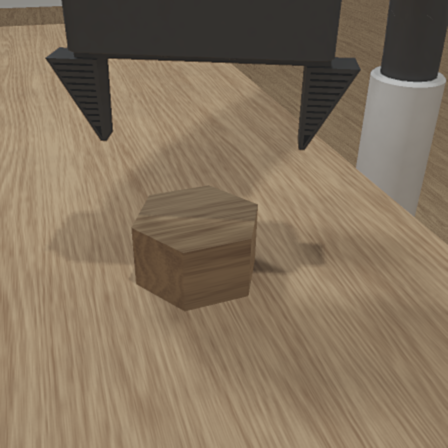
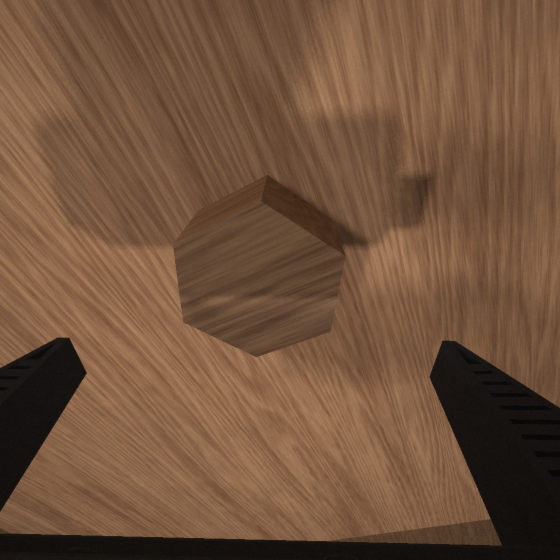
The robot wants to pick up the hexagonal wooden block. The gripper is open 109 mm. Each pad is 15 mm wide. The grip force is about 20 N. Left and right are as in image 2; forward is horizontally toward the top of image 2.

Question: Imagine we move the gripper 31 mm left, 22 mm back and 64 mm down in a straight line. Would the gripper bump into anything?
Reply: Yes
